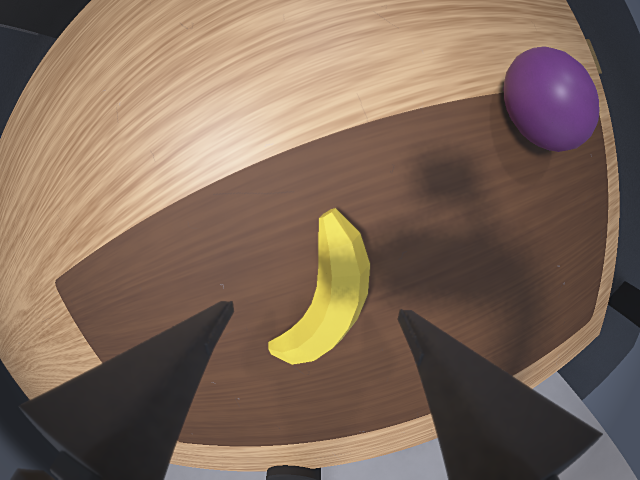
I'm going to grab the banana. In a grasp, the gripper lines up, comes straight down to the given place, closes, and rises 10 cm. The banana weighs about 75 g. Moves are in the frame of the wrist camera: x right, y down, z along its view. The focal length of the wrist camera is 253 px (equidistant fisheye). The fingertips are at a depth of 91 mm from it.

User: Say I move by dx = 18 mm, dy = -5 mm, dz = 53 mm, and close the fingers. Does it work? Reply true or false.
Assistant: false

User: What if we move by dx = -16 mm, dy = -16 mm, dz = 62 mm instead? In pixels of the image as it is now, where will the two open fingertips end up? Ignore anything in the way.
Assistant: [241, 254] and [343, 259]

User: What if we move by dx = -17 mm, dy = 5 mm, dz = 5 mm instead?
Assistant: [202, 311] and [352, 323]

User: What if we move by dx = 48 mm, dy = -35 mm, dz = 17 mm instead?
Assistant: [354, 216] and [478, 225]

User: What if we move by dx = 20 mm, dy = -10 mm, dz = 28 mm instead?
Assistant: [292, 273] and [419, 277]

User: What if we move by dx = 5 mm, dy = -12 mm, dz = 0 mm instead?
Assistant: [245, 275] and [412, 282]

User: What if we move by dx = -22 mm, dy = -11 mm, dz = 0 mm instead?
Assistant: [183, 275] and [342, 287]

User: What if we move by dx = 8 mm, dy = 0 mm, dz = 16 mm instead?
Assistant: [262, 298] and [404, 303]

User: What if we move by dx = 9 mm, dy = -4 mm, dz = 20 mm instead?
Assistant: [267, 287] and [404, 292]
